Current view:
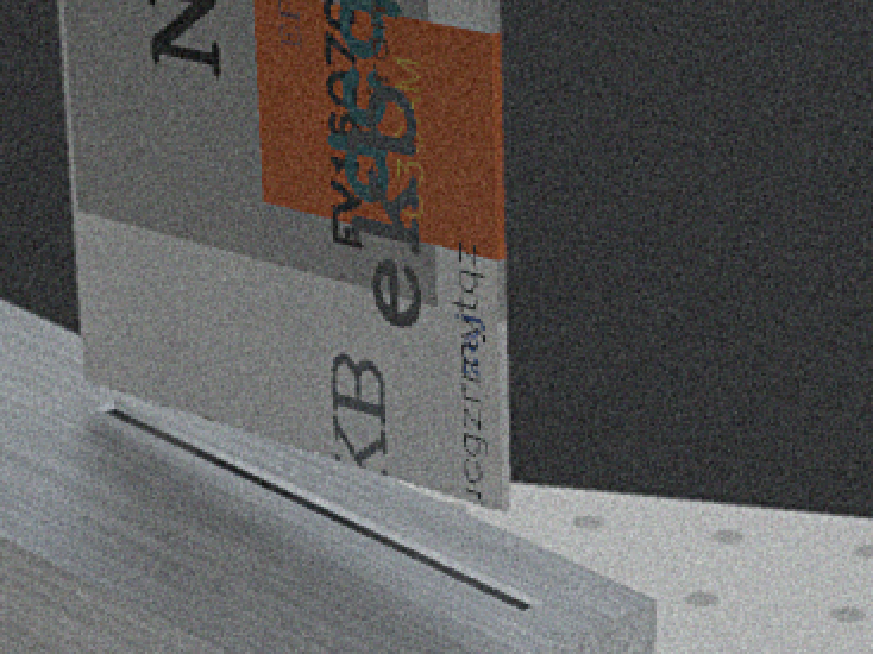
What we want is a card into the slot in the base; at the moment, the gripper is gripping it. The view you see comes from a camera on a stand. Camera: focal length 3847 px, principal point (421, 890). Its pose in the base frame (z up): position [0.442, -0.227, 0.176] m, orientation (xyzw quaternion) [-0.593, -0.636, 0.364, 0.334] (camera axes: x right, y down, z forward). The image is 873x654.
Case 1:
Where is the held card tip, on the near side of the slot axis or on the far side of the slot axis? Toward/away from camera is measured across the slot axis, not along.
Far side
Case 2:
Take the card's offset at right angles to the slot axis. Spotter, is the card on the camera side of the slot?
No
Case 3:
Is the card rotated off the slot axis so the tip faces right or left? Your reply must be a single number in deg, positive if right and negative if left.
+1.1
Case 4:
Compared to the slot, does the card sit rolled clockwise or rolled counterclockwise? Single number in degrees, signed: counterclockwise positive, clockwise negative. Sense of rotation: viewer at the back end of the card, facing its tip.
+0.5
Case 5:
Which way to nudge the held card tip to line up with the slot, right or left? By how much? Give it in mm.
Right, 2 mm
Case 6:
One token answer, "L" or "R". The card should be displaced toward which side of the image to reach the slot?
R
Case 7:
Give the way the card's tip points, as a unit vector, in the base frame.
[0.11, 0.03, -0.99]
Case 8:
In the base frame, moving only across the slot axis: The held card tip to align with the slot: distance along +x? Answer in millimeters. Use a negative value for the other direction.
+2
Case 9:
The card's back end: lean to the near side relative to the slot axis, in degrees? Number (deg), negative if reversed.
-6.4
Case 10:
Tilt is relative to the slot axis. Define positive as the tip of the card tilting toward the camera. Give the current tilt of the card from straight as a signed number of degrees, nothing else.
6.4
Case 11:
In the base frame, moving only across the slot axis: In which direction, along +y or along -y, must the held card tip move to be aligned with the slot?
+y
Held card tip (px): (285, 443)
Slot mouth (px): (307, 499)
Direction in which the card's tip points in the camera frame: [0.03, 0.91, 0.41]
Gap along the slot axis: 4 mm
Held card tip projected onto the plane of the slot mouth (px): (287, 489)
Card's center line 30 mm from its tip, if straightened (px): (276, 102)
